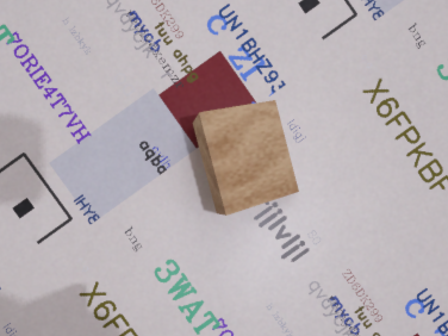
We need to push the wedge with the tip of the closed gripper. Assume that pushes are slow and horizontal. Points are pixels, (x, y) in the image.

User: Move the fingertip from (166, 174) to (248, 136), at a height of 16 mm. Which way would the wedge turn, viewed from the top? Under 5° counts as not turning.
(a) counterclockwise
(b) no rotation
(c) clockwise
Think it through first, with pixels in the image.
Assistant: In the image, it goes mostly right.
The center of mass is at (238, 158).
The push's line passes above the center of mass.
Pushing right, above the center of mass, turns it clockwise.
Answer: c
